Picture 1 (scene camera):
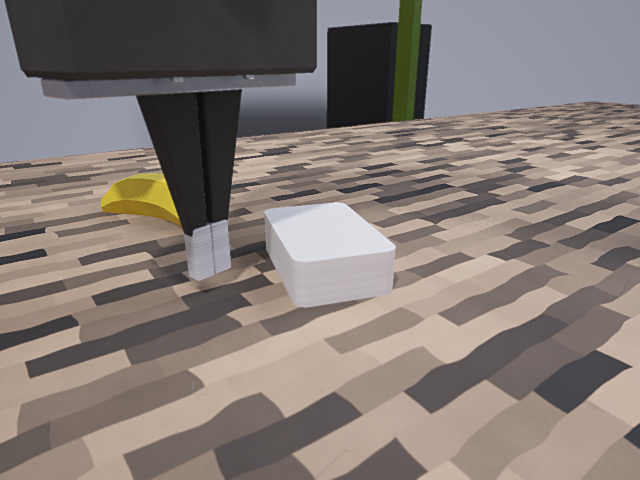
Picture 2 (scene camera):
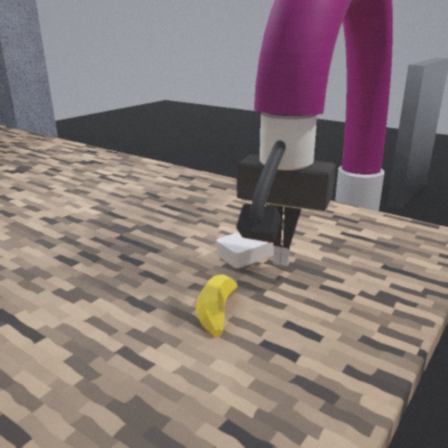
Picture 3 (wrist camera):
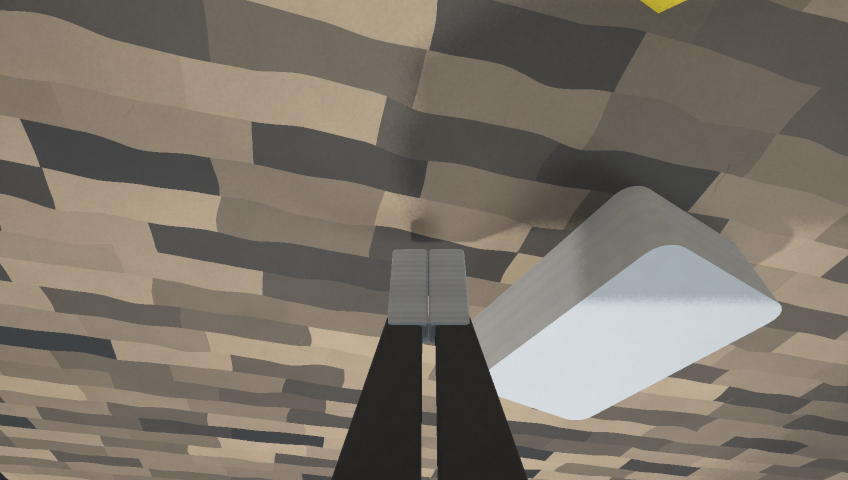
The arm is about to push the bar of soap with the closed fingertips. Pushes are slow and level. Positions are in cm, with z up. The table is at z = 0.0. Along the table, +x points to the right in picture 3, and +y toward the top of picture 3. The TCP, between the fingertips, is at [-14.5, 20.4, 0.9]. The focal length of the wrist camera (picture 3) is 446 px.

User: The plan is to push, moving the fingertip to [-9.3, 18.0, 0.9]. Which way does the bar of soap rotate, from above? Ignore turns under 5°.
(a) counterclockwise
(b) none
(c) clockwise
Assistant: b
